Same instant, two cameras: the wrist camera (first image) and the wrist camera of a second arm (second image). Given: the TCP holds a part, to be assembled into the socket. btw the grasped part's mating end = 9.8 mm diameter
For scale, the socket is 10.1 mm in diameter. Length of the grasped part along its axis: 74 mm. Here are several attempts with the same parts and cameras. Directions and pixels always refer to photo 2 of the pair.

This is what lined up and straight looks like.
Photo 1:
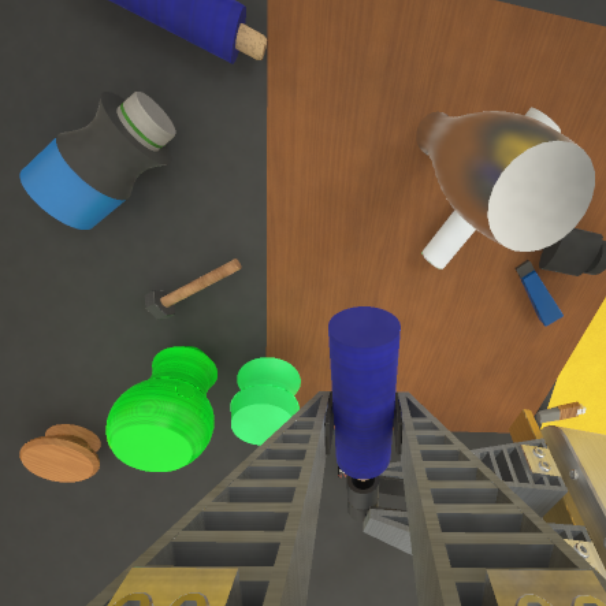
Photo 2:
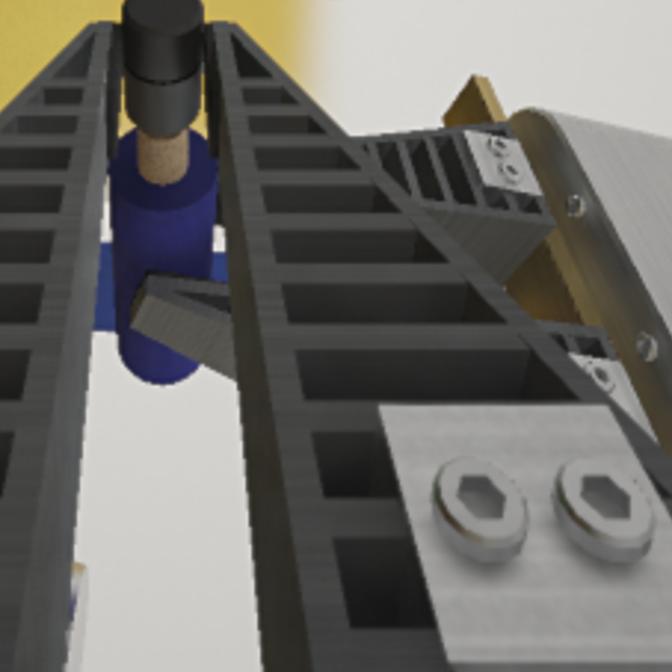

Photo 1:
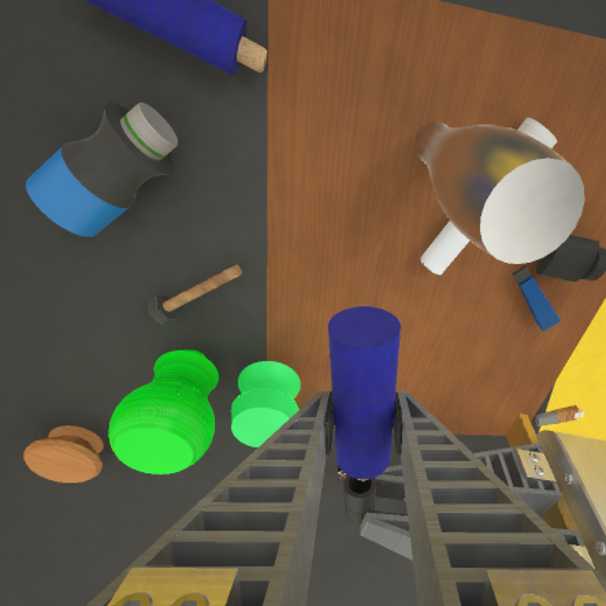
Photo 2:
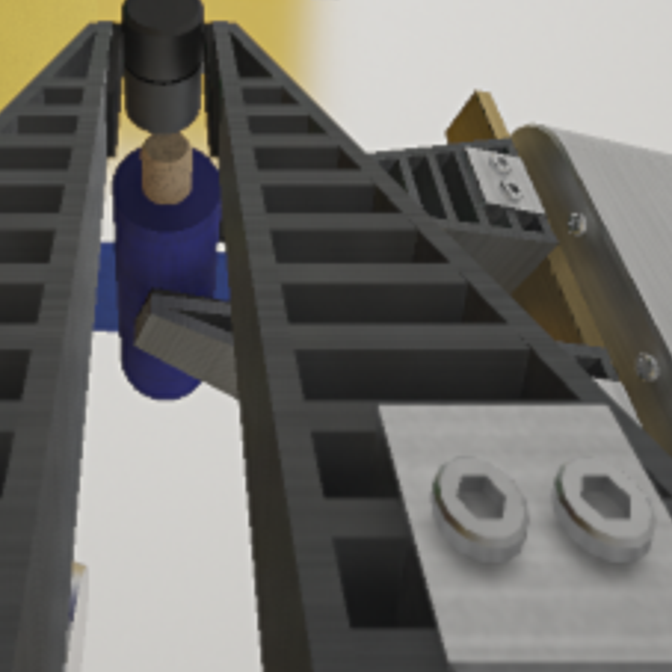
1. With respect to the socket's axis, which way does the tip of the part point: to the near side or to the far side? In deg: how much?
0°
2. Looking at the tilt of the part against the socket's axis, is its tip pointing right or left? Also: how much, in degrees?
0°
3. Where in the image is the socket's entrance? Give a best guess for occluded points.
(162, 105)

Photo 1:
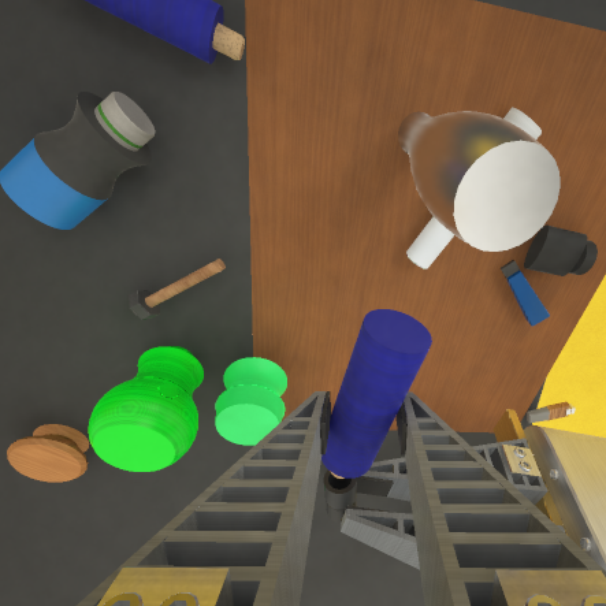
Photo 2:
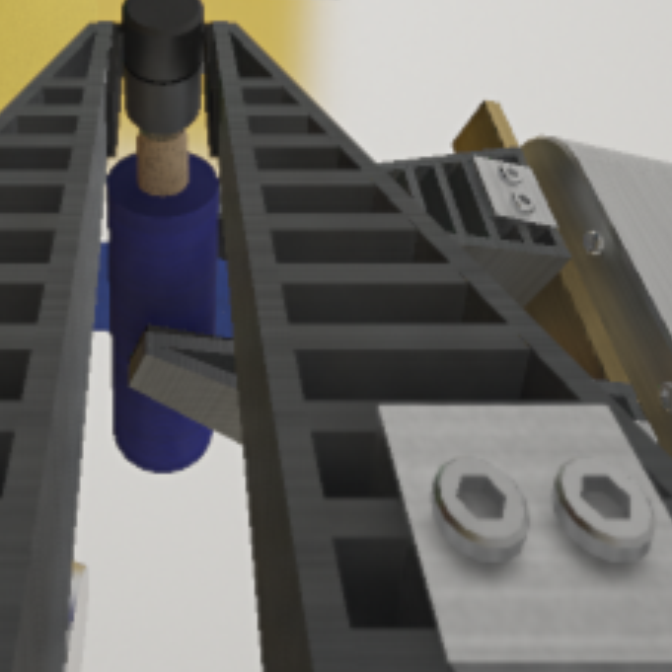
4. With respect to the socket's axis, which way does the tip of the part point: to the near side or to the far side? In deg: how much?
16° to the far side
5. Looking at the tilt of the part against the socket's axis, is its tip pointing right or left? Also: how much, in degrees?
0°
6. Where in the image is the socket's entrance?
(162, 105)
